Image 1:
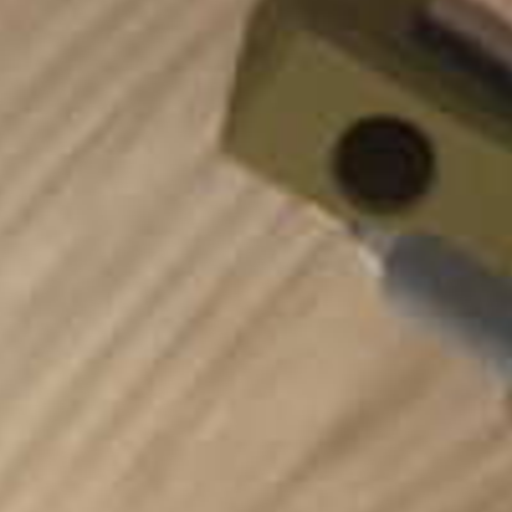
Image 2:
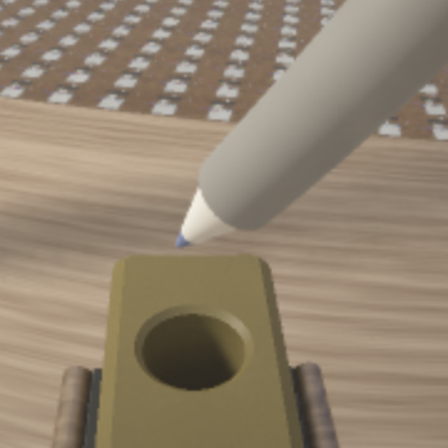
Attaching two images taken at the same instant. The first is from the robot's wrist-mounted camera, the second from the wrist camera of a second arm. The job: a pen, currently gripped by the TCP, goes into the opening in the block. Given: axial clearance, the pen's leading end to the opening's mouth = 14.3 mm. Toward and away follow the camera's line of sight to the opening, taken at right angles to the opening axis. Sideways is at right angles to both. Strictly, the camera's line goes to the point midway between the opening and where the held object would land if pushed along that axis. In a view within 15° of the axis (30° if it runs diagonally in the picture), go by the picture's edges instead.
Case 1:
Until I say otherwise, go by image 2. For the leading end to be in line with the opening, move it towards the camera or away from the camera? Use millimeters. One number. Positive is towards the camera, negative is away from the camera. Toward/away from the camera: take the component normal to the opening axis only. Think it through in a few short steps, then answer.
Image 2: leading end at (179, 244), opening at (194, 345)
Image 1: leading end at (349, 228), opening at (386, 166)
Let g be the gap along the axis, d the offset away from image 2's camera, and s the offset to the right in image 2
s ≈ -2.2 mm
In image 2 it looks 12.3 mm out along the axis: 0.65 g + 0.76 d + 0.02 s = 12.3
In image 1 it looks 7.2 mm out along the axis: 0.52 g - 0.46 d - 0.72 s = 7.2
Solving: g = 14.3 mm, d = 4.0 mm
Final answer: +4.0

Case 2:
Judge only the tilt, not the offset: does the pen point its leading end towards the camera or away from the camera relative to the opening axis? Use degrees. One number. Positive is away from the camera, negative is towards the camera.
+23

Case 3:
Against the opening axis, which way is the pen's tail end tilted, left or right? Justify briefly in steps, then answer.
Leading end at (179, 244)
30 mm back along its center line: (325, 105)
If it were straight, that would be at (182, 9)
The difference has a component of 138.3 px right
At about 10.64 px/mm, that's 138.3 / 10.64 = 13.0 mm
Its tail end leans asin(13.0 / 30) = 26° that way, so its leading end points left
Final answer: right
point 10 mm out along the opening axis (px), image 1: (386, 210)
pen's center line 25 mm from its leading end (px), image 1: (469, 309)
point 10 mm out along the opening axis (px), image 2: (196, 293)
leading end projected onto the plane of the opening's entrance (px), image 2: (177, 323)
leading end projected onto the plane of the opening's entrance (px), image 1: (351, 162)
